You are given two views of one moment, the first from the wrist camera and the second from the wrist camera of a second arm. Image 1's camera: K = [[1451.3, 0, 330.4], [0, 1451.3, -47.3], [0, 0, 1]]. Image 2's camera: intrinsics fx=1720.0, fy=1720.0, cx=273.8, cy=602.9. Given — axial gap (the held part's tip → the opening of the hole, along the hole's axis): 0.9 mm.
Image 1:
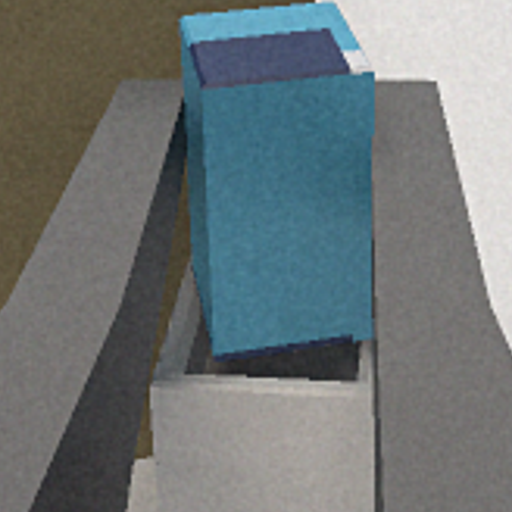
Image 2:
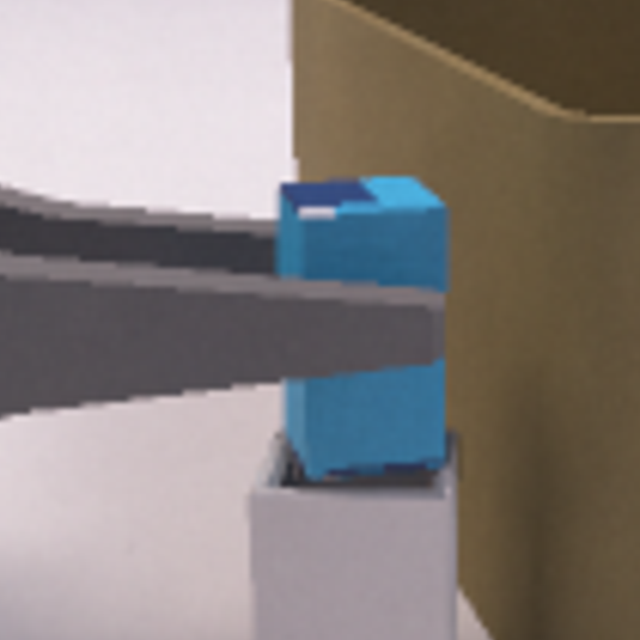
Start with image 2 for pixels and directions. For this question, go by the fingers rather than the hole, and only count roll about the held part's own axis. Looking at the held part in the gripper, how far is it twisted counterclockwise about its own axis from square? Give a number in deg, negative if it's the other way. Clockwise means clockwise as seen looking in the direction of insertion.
14
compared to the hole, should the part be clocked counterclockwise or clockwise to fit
clockwise
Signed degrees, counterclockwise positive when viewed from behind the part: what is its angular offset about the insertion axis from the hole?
+18
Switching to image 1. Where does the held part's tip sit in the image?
(280, 306)
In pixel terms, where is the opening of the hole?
(280, 317)
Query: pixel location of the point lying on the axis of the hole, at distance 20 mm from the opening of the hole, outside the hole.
(275, 128)
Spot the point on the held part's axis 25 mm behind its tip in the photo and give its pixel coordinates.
(273, 66)
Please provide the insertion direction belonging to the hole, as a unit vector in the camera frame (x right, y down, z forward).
[0.01, 0.93, 0.38]
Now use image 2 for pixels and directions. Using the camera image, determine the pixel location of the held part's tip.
(361, 452)
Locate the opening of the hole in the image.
(357, 460)
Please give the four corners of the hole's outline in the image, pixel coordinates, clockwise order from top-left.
(295, 434), (434, 436), (425, 487), (275, 485)
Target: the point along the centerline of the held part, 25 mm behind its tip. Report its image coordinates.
(359, 218)
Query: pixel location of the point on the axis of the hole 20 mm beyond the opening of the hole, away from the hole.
(354, 276)
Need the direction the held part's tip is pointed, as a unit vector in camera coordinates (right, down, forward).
[0.03, 0.91, 0.42]
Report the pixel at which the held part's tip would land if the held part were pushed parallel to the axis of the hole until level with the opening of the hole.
(361, 460)
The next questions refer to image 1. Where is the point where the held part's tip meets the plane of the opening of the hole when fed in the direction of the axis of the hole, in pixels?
(280, 314)
